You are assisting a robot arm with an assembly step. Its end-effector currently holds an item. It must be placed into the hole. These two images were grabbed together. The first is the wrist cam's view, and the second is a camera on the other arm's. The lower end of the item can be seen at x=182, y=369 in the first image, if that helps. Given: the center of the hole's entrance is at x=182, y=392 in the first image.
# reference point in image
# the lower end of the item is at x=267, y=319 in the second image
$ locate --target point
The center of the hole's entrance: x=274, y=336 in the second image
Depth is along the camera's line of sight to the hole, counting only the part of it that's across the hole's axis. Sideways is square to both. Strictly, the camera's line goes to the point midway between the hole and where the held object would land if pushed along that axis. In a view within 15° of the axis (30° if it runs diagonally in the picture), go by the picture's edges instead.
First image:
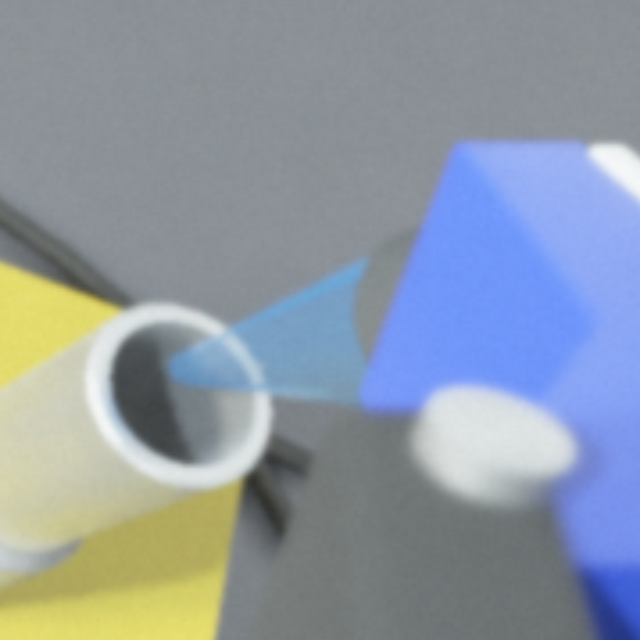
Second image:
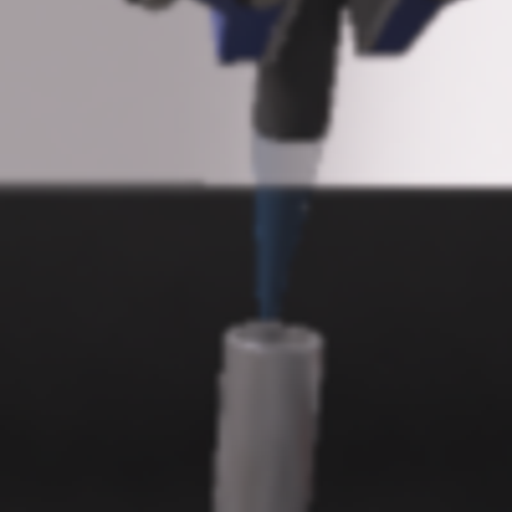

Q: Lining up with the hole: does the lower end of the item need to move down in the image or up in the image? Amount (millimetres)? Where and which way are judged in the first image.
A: 1.5 mm down

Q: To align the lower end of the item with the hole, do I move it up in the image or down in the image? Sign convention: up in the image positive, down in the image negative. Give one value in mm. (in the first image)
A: -1.5

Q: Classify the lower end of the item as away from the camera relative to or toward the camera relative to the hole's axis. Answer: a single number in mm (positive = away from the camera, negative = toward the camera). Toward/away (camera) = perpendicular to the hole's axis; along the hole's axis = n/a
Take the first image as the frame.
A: -0.3

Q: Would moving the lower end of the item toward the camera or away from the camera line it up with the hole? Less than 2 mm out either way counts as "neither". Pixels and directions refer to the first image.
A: neither

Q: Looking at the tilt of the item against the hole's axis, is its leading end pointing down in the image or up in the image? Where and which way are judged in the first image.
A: up

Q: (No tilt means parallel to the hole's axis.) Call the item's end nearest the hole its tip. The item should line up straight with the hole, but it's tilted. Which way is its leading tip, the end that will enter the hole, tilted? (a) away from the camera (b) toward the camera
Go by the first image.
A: a

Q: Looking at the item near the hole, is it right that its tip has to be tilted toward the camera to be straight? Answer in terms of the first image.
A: Yes
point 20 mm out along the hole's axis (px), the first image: x=322, y=322
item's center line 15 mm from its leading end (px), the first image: x=289, y=351
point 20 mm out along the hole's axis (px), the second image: x=283, y=213
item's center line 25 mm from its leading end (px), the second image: x=285, y=172
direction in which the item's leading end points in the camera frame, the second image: [-0.06, 0.87, 0.50]
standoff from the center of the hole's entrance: 2.5 mm
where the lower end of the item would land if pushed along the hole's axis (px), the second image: x=266, y=334
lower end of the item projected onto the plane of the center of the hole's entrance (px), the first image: x=168, y=377
